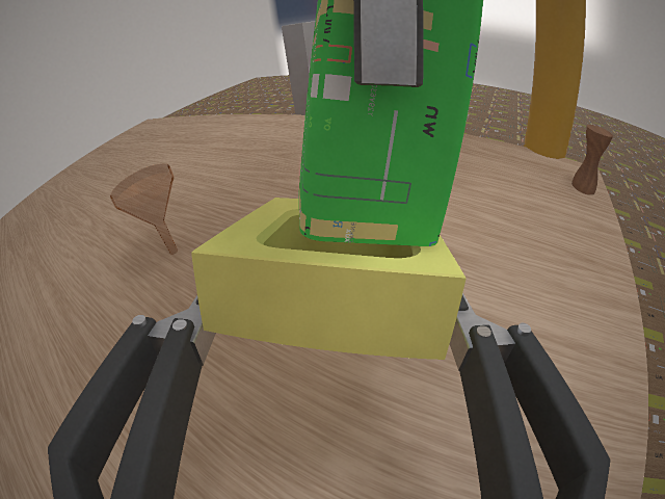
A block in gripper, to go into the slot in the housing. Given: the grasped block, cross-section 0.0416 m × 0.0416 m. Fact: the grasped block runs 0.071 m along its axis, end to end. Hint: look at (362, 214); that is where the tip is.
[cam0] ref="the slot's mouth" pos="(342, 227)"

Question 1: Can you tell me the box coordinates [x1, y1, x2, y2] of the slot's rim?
[255, 208, 416, 257]
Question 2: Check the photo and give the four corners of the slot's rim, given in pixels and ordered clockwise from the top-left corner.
(255, 243), (294, 208), (403, 216), (416, 257)
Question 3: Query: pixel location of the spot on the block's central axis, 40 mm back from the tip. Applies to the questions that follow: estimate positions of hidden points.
(380, 91)
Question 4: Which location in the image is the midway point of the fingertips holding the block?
(385, 89)
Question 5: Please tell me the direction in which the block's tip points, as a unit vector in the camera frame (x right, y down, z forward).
[-0.11, 0.88, 0.47]
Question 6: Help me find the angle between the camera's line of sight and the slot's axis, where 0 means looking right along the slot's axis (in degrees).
74°
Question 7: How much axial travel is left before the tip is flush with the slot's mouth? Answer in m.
0.0047 m
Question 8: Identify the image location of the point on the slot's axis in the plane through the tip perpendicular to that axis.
(343, 213)
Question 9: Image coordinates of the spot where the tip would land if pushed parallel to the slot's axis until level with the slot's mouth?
(361, 228)
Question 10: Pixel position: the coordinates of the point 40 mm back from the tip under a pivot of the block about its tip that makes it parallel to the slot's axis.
(369, 92)
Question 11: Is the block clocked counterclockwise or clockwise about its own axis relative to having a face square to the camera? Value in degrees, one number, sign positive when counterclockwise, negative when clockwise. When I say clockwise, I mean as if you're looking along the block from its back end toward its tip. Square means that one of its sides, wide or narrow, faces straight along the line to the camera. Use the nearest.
15
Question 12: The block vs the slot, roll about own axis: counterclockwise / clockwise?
counterclockwise
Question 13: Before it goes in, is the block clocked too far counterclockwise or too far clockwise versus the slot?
counterclockwise
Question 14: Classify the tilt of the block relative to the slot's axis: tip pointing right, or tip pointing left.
left
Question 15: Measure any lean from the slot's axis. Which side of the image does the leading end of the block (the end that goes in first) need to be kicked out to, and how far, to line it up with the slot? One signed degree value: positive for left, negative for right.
-4°
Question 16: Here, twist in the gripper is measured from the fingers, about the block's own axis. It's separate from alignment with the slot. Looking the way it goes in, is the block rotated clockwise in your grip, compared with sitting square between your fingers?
No
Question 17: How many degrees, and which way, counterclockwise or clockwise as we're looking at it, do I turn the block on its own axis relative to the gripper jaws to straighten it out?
15 degrees clockwise
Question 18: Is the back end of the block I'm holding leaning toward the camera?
Yes.
